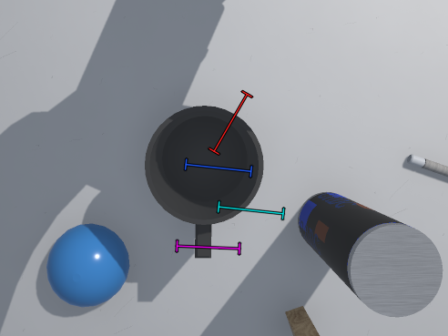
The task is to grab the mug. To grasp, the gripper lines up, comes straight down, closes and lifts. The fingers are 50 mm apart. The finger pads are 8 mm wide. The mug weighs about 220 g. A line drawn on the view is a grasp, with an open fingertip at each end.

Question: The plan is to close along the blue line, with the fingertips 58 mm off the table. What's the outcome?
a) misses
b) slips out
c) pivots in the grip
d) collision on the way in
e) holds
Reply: d
